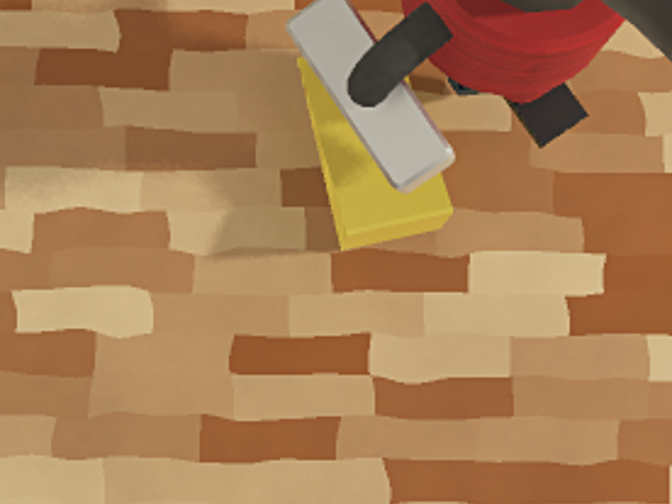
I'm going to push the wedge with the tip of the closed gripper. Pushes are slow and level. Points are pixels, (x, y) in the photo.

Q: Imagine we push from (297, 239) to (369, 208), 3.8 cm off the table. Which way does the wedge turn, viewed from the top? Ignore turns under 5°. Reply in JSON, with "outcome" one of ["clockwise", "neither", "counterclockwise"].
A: {"outcome": "counterclockwise"}
